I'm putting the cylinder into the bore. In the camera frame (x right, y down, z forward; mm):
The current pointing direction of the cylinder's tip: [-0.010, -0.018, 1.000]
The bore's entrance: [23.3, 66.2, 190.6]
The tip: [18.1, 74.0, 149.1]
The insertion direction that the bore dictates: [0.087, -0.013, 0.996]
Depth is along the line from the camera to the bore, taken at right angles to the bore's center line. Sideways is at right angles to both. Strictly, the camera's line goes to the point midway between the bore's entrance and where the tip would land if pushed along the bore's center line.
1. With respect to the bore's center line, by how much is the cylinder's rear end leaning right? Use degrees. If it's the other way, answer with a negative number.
6
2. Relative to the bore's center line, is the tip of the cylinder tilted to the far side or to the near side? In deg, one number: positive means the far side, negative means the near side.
-1
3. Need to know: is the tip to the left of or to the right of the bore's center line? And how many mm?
2.1 mm left
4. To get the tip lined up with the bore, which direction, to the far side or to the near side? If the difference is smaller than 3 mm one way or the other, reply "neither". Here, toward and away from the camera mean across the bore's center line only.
near side
